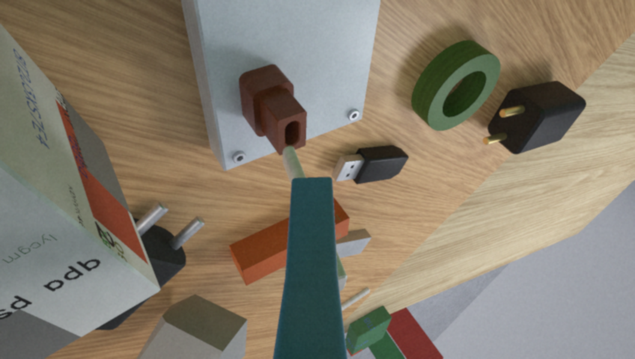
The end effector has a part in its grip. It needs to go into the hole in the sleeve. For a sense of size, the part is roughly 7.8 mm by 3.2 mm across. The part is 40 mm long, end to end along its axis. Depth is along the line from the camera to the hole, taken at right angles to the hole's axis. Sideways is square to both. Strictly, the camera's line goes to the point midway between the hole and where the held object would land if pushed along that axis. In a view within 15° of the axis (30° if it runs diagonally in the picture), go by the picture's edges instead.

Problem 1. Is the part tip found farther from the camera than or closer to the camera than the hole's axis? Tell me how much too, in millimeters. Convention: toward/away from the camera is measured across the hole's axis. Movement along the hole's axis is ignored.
farther, 0.5 mm

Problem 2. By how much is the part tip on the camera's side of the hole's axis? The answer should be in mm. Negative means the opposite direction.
-0.5
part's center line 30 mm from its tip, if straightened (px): (347, 236)
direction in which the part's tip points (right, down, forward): [-0.33, -0.76, 0.56]

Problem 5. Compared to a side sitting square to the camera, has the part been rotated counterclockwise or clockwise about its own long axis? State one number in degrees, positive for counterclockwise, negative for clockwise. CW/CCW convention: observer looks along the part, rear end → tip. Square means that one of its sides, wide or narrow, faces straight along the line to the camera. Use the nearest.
-14.7
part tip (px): (287, 154)
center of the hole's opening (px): (292, 134)

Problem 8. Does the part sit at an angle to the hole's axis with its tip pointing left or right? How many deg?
right, 11.2°
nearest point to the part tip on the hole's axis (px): (300, 143)
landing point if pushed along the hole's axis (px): (280, 144)
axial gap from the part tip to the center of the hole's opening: 4.4 mm
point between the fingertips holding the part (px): (314, 220)
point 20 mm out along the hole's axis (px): (330, 182)
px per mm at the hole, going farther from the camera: 2.3
